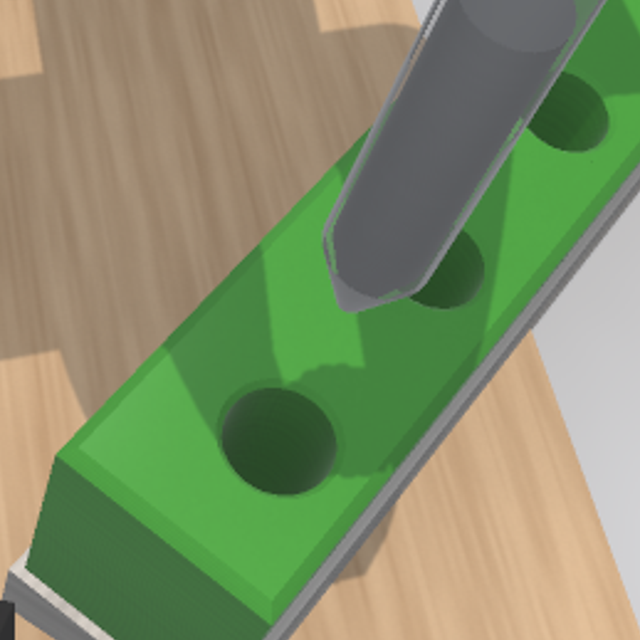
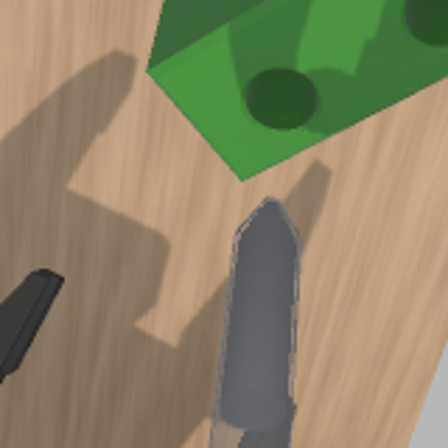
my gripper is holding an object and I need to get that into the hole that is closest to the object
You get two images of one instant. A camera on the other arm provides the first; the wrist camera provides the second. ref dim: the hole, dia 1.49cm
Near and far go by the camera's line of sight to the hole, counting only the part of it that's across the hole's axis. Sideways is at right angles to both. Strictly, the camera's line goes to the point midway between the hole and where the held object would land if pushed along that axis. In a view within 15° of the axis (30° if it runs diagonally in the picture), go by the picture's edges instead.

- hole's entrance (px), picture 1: [281, 437]
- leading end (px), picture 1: [349, 300]
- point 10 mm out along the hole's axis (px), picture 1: [301, 402]
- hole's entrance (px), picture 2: [281, 102]
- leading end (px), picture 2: [271, 202]
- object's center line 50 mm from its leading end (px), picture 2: [252, 421]
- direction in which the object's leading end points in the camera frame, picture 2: [0.04, -0.74, 0.67]
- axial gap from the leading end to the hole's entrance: 33 mm
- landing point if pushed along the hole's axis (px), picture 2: [280, 97]
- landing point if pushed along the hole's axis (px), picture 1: [277, 430]
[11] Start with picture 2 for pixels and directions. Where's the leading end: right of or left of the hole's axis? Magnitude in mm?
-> 0 mm
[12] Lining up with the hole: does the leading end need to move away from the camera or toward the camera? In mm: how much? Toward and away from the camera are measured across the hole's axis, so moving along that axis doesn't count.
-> away, 1 mm
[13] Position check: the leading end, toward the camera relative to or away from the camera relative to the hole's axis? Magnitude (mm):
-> toward, 1 mm
